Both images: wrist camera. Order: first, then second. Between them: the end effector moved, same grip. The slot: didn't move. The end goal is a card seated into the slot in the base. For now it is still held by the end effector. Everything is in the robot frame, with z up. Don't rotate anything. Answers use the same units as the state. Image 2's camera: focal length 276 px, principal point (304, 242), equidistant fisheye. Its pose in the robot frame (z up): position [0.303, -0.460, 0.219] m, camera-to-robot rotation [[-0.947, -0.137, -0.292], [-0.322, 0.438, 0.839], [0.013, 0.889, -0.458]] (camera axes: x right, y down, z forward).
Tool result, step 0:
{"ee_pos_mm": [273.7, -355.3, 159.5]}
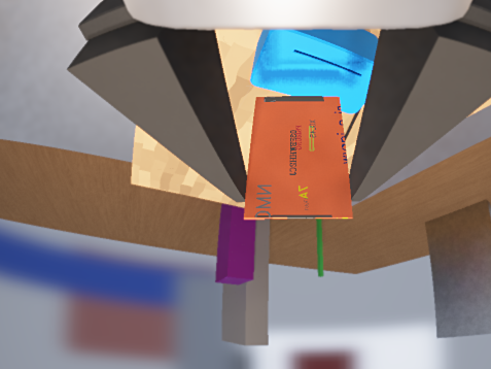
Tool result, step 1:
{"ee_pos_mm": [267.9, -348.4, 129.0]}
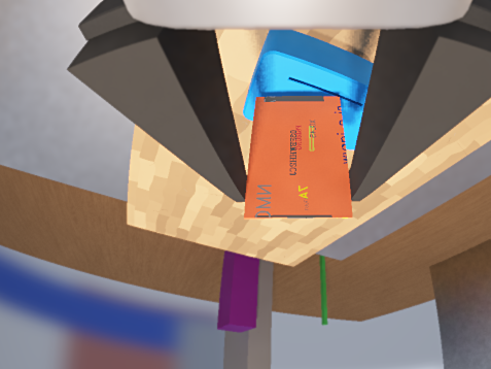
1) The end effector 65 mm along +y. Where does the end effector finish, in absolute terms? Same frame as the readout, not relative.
[267.9, -283.4, 129.0]
